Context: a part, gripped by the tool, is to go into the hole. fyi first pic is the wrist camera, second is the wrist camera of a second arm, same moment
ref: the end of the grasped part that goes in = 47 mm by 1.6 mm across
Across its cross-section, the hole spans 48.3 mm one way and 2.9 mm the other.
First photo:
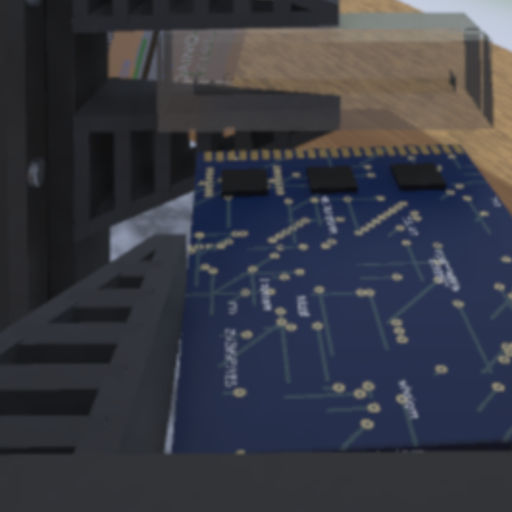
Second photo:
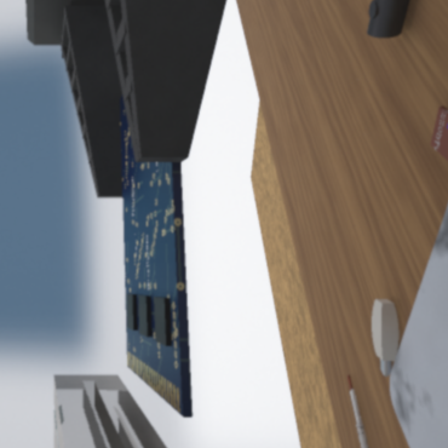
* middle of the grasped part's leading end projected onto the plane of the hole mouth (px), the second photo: [152, 411]
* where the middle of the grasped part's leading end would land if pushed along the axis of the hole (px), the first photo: [328, 141]
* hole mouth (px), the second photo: [101, 411]
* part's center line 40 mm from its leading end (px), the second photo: [145, 187]

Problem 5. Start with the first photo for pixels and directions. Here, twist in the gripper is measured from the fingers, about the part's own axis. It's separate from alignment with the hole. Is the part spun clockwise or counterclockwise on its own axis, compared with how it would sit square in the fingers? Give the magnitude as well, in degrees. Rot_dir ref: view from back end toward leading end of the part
0.0°
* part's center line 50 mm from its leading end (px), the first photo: [385, 328]
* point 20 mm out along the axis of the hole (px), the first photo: [333, 127]
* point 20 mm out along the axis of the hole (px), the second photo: [99, 308]

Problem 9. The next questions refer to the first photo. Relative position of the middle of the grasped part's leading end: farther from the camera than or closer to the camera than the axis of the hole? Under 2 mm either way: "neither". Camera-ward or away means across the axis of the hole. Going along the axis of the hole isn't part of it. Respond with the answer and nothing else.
farther
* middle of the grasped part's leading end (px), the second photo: [152, 386]
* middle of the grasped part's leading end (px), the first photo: [329, 152]
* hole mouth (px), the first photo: [325, 86]

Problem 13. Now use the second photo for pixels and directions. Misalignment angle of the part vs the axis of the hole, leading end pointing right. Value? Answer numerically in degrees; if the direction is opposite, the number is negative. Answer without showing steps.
0.6
